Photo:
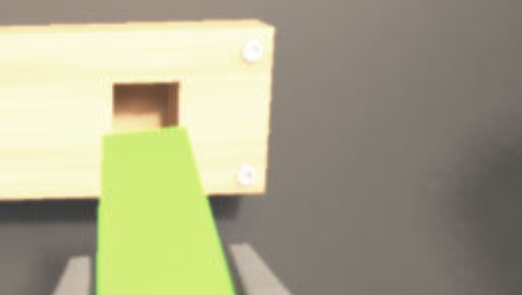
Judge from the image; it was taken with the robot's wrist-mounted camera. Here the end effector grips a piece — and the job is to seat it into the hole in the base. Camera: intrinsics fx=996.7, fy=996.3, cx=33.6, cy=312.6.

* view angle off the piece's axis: 17 degrees
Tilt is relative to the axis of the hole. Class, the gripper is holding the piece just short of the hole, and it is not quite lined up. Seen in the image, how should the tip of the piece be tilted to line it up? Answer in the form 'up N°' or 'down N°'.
down 4°
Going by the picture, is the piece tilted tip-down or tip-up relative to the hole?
tip-up
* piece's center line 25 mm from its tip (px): [151, 211]
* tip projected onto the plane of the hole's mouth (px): [122, 116]
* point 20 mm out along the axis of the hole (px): [153, 130]
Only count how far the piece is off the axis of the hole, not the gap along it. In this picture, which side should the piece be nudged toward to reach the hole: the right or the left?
It should be nudged toward the right.
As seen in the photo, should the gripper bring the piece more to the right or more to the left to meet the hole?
It should bring it more to the right.
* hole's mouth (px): [145, 116]
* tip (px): [146, 171]
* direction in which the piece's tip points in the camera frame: [0.07, -0.43, 0.90]
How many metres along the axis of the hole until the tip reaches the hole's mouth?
Unclear from nearly end-on: probably 0.0580 to 0.0870 m. A side view would settle it.
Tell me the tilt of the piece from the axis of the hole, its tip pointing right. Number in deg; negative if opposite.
+4
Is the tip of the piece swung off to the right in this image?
Yes.
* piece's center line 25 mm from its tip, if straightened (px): [160, 202]
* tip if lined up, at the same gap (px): [176, 171]
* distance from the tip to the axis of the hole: 0.0062 m
